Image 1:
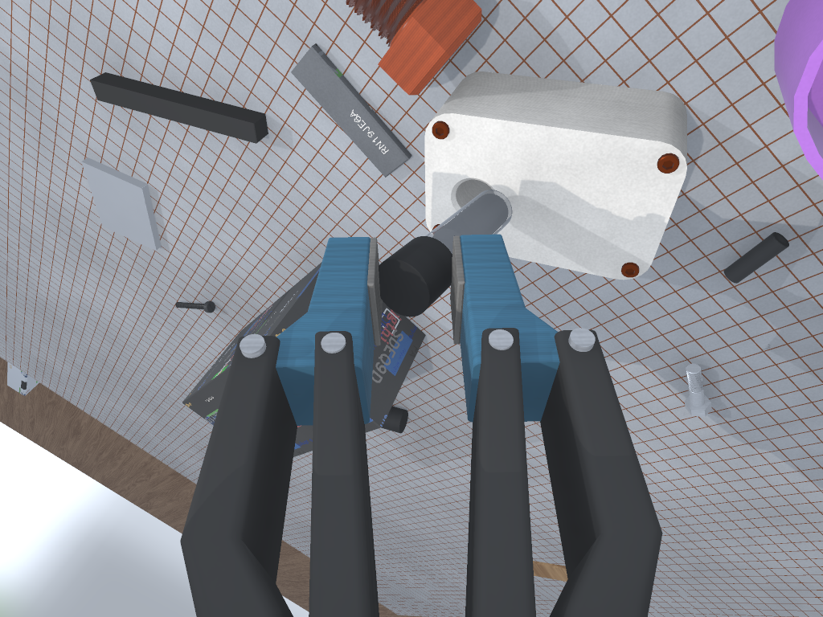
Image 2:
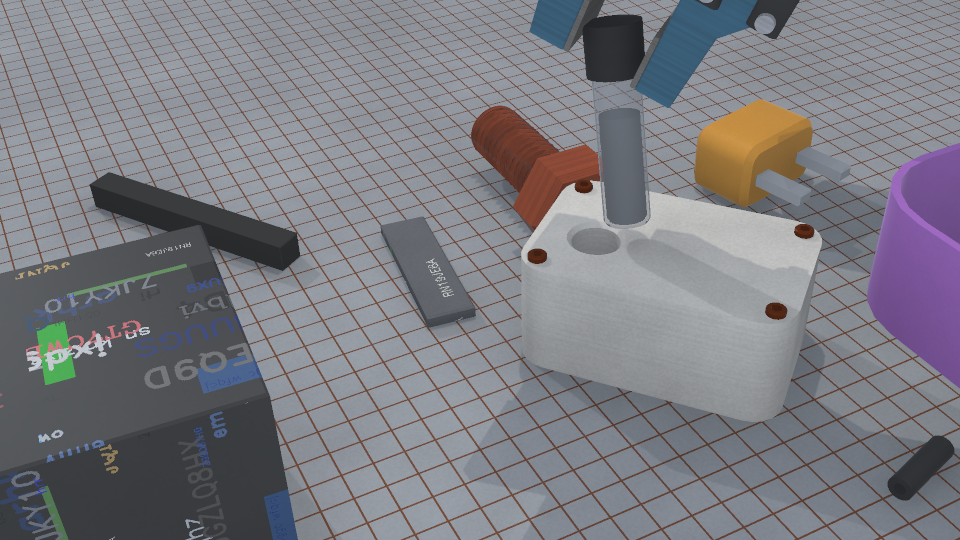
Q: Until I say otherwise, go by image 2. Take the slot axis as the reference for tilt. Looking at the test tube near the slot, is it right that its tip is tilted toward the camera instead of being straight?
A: Yes

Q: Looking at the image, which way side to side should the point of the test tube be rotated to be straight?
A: Left

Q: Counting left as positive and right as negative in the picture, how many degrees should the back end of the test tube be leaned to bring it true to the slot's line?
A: -7°

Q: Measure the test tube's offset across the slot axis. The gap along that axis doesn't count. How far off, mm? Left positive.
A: -8 mm

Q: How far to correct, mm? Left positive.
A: 8 mm

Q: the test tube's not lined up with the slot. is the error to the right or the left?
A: to the right
